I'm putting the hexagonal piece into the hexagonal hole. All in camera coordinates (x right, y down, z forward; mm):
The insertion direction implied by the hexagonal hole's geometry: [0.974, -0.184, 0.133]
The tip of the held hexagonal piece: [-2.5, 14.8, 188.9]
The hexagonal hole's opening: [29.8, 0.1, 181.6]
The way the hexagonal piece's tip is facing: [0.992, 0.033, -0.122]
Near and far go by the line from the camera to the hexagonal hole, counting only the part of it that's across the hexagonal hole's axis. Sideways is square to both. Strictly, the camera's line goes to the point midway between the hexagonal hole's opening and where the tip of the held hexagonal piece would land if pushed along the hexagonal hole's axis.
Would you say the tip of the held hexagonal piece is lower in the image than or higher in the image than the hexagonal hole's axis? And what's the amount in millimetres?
Lower, 7.8 mm

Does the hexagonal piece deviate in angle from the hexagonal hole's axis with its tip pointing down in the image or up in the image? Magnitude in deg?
Down, 13.3°

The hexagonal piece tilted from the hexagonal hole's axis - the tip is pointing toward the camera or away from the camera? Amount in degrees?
Toward, 14.1°

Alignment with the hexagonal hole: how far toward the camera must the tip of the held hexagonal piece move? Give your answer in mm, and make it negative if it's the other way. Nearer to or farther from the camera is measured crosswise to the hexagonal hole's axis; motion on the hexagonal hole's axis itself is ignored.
12.3
